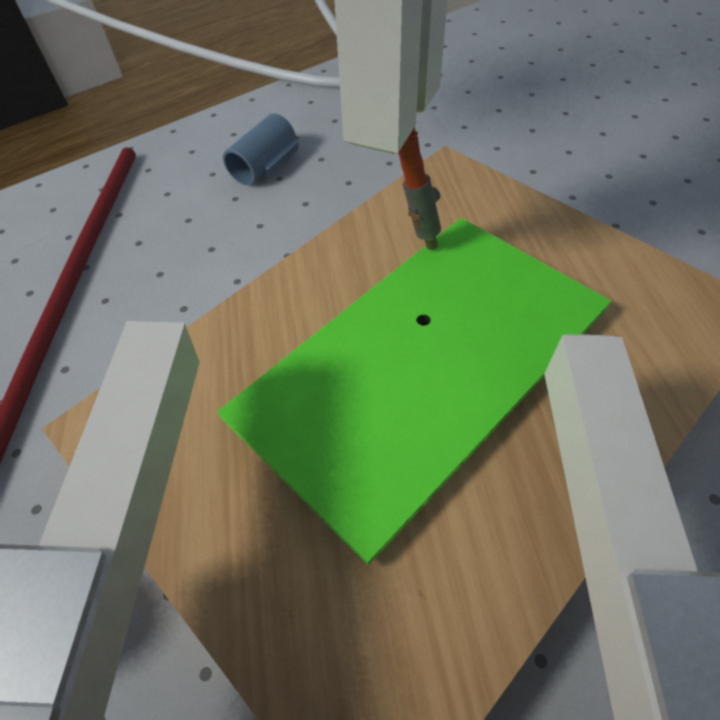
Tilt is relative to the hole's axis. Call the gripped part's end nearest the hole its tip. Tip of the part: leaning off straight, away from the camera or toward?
Toward

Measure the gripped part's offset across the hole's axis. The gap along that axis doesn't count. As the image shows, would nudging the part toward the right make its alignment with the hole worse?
Yes

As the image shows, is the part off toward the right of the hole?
Yes

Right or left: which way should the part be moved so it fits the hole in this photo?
left

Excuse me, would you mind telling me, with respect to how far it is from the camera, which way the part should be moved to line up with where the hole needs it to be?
Nearer the camera

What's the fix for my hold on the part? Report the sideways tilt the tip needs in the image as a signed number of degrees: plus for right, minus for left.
-14°
